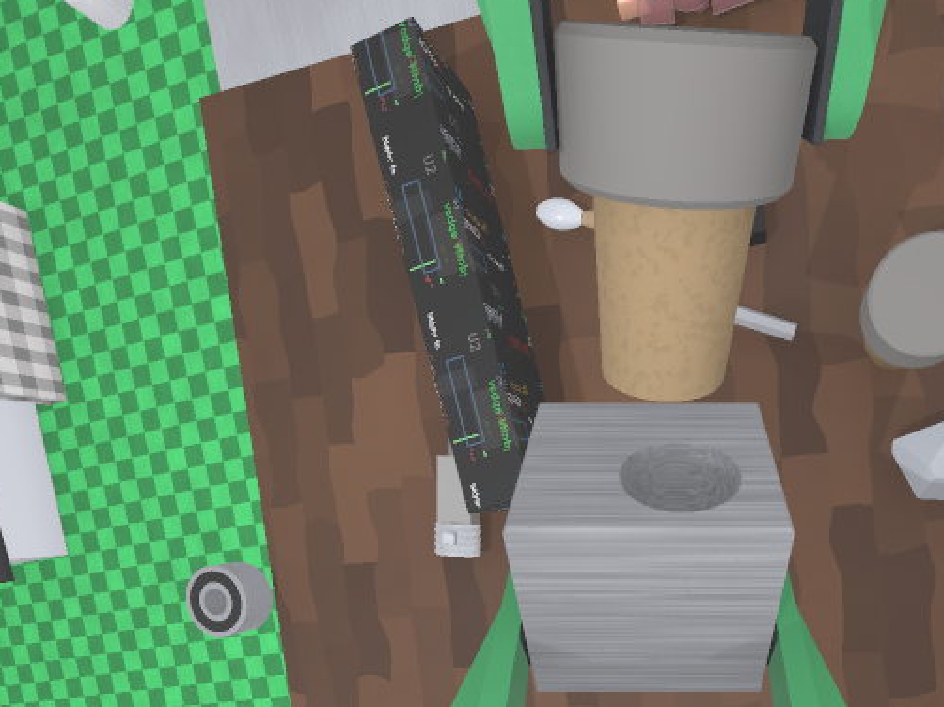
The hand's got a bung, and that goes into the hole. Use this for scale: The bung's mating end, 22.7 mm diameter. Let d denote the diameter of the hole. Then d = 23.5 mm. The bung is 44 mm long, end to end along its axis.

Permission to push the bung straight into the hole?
Not yet. Tilt the bung's tail end 3 degrees to the left, pivoting on its tip. Shift the bung 3.7 mm to the right and 1.4 mm nearer to the camera. Then push it straight in.
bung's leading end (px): (663, 371)
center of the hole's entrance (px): (680, 474)
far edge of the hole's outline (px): (680, 442)
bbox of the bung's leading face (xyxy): [602, 346, 723, 401]
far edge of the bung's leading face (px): (664, 346)
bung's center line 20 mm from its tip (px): (671, 244)
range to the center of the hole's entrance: 11.4 cm
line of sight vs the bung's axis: 65 degrees
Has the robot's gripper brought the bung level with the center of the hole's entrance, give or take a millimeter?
no
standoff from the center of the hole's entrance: 20.1 mm
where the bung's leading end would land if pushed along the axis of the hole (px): (661, 470)
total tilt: 3 degrees
